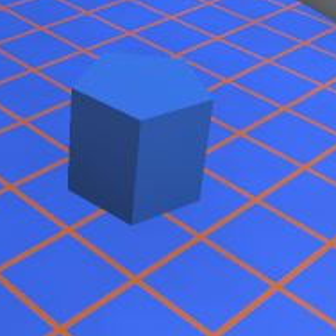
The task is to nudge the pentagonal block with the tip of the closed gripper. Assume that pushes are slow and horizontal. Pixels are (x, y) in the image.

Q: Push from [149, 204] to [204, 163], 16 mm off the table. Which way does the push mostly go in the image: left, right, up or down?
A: right

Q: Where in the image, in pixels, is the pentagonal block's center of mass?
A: [138, 134]

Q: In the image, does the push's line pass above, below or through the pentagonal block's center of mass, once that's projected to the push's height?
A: Below it

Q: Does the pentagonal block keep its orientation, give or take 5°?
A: No.
